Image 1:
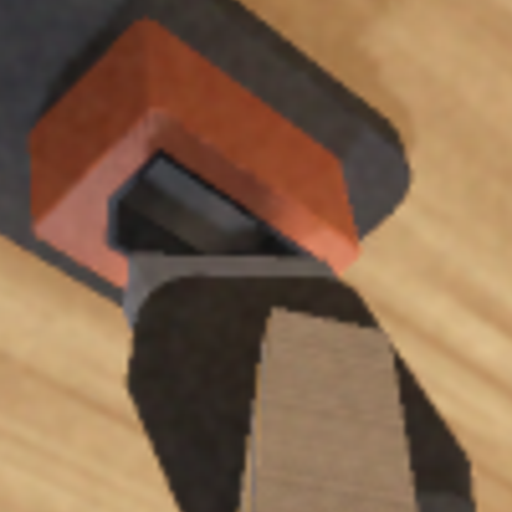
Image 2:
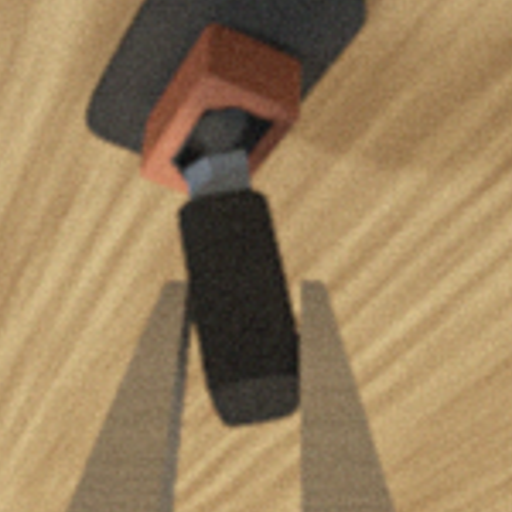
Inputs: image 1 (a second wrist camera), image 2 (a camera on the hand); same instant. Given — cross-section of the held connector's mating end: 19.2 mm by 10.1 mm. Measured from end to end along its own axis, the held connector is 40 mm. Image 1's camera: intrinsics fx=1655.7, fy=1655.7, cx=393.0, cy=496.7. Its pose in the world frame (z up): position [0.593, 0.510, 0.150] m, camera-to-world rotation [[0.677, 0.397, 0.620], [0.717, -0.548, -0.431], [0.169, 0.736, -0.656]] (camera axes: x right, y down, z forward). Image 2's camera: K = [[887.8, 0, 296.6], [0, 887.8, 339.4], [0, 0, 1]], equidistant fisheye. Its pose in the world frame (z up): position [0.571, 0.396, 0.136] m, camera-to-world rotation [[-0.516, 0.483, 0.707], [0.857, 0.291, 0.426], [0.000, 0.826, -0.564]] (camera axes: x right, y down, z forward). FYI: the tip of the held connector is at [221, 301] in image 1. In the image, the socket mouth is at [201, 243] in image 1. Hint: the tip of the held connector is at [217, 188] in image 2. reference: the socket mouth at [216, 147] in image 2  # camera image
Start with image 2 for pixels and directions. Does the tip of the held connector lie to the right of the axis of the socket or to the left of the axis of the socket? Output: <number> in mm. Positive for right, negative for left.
1

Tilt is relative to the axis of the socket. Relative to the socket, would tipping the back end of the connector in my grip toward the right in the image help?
No

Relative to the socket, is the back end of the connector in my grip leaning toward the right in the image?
Yes

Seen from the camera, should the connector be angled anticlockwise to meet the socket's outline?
No

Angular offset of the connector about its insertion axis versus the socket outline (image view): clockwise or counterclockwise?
counterclockwise

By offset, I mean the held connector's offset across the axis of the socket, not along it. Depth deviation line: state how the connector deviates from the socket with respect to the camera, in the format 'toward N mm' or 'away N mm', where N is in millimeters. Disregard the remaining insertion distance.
away 1 mm

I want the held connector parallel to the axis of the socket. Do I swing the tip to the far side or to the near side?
Far side

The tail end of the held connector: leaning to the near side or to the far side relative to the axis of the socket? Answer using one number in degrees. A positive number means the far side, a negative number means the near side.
7
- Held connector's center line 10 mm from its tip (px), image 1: [251, 357]
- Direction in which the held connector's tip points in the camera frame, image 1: [-0.35, -0.59, 0.73]
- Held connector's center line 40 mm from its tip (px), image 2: [259, 402]
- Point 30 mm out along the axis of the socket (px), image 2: [205, 279]
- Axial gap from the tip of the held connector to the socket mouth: 9 mm
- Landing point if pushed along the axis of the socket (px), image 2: [220, 151]
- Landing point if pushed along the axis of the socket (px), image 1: [212, 239]

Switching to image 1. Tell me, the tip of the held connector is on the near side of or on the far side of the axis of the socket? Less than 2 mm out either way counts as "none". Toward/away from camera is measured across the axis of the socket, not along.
none

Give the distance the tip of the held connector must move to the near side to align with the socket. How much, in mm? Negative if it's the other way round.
0

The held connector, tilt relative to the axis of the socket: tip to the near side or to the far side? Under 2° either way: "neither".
Far side

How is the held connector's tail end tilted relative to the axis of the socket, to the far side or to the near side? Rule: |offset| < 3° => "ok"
Near side
